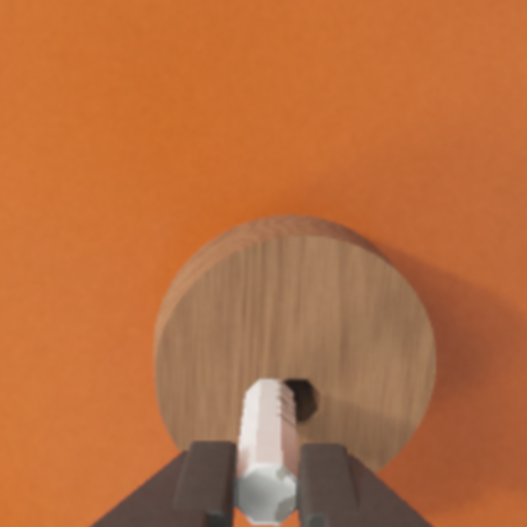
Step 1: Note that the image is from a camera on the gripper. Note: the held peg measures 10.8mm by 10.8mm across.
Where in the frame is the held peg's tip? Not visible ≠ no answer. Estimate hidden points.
(269, 401)

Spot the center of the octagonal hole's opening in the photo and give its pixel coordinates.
(296, 402)

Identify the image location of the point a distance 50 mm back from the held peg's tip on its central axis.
(267, 461)

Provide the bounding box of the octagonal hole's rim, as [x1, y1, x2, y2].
[273, 380, 320, 423]

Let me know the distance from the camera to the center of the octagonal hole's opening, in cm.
22.6 cm

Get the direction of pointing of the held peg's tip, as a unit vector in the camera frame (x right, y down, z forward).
[0.01, -0.33, 0.95]

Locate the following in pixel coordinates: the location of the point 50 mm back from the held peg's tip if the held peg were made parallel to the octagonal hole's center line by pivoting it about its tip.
(300, 508)

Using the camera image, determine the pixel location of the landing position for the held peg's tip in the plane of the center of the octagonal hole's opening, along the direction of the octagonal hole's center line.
(268, 399)

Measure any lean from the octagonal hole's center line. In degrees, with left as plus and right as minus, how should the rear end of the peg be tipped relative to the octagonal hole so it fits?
-3°

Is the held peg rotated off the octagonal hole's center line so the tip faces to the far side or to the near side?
Far side

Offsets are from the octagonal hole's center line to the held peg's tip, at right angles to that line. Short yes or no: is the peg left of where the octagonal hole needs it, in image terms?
Yes

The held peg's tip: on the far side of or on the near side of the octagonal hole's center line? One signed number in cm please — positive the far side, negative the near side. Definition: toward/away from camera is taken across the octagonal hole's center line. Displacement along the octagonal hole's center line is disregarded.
-0.3

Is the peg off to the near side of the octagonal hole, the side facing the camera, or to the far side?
near
